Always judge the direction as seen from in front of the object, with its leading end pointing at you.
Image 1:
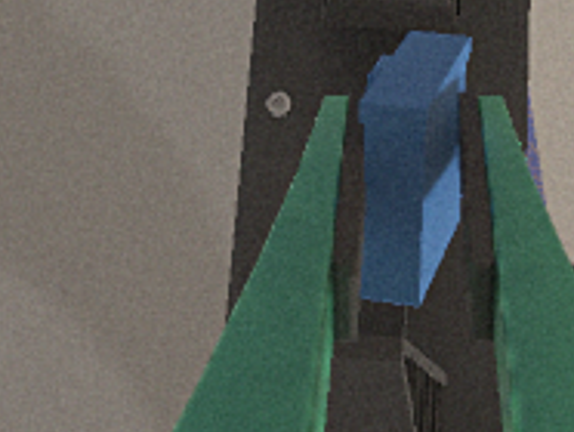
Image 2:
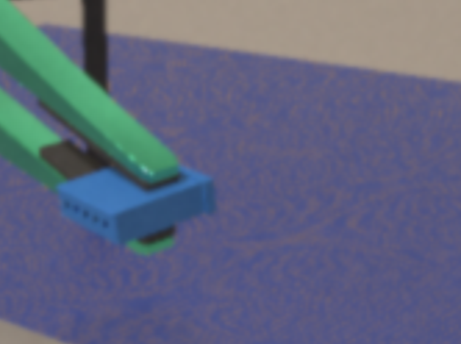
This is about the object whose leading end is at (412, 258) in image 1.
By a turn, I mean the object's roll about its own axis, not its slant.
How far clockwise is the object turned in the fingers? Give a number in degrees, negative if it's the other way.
-13
